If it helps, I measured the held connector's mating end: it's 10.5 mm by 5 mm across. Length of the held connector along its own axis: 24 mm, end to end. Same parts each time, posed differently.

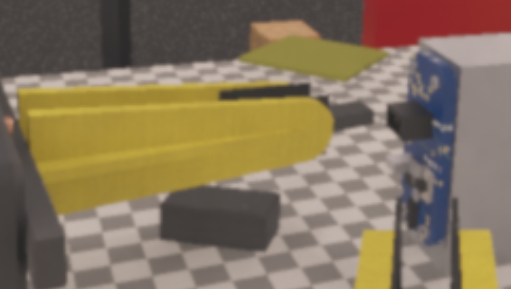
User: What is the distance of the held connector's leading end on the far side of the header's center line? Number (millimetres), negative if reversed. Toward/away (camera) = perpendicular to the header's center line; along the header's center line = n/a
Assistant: 1

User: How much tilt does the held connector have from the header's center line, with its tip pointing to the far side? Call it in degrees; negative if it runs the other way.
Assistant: 5.4

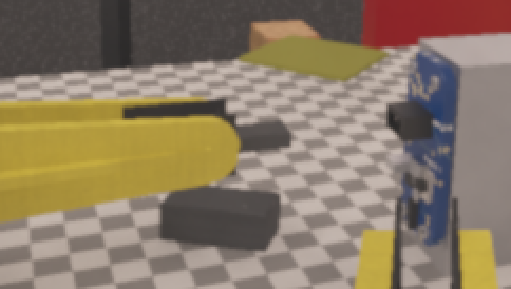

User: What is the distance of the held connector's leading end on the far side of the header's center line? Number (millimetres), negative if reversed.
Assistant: 0

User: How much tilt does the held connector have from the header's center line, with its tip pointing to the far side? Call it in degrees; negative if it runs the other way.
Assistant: 0.0

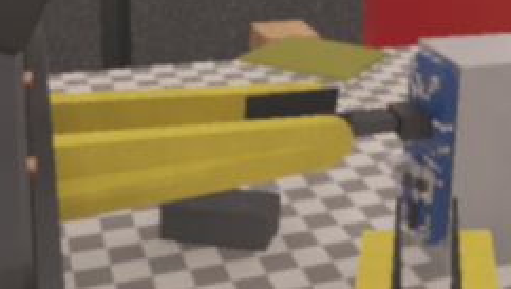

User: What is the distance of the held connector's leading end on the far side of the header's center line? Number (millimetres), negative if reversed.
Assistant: 2

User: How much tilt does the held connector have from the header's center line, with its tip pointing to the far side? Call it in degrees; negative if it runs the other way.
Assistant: 2.0

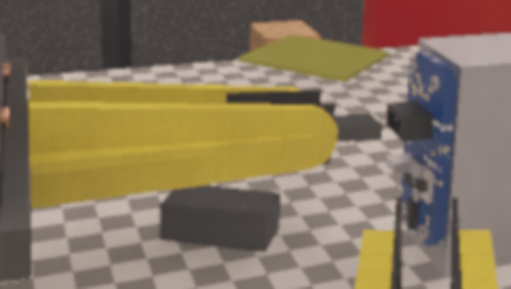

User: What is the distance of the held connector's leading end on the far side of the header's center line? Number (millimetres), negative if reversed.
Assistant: -2

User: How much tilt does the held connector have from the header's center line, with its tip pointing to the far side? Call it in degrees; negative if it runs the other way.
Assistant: 1.4
